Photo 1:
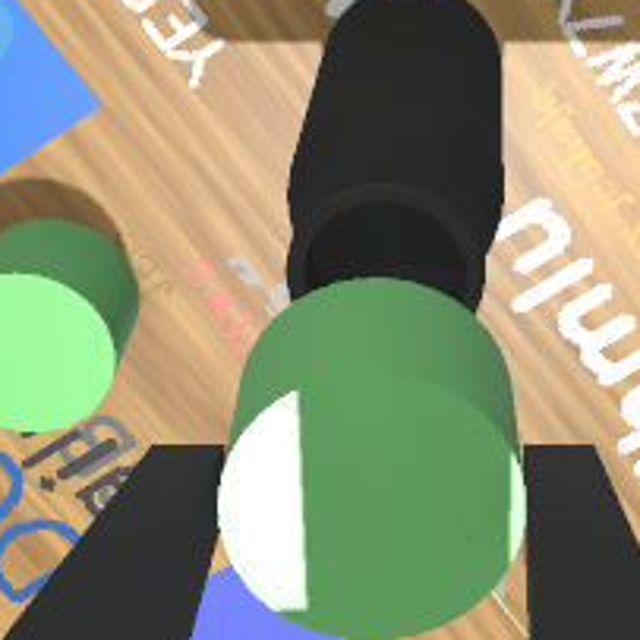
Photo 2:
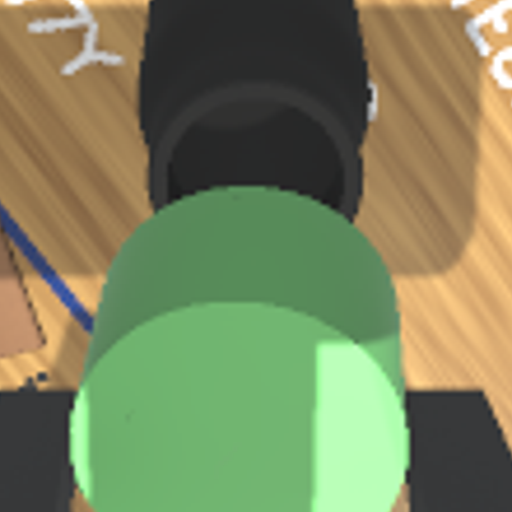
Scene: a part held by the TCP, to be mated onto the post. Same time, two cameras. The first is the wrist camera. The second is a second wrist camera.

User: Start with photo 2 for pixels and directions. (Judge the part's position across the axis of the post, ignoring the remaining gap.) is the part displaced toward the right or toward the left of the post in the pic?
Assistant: toward the left
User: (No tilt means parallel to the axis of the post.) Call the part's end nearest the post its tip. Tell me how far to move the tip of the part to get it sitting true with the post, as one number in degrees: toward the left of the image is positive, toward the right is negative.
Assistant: 2.6°
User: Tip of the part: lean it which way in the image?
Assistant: Left
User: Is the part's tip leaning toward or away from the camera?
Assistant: It's leaning toward the camera.
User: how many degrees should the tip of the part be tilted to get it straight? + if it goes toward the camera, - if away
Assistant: -2.0°
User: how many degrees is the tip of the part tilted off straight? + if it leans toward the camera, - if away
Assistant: +2.0°
